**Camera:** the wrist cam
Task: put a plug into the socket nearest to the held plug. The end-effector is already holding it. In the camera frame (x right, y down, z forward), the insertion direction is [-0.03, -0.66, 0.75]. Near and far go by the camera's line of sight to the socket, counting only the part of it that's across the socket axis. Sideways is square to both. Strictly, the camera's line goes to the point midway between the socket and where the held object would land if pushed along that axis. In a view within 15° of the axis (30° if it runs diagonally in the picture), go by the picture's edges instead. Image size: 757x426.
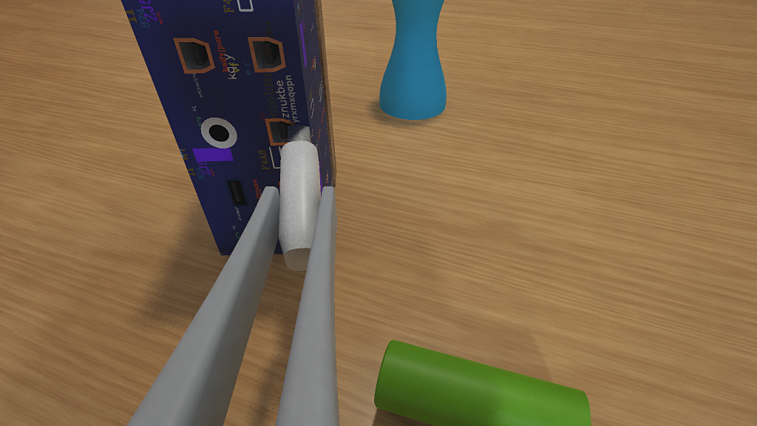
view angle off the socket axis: 32 deg
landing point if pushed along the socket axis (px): (300, 132)
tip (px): (300, 133)
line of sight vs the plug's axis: 40 deg
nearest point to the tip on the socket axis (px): (281, 133)
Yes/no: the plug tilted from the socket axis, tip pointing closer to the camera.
yes
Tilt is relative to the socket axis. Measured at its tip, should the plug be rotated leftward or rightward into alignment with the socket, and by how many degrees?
Rightward, 9°
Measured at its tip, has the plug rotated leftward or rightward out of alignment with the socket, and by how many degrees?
Leftward, 9°
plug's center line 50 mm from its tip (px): (301, 251)
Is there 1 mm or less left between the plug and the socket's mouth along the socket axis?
yes
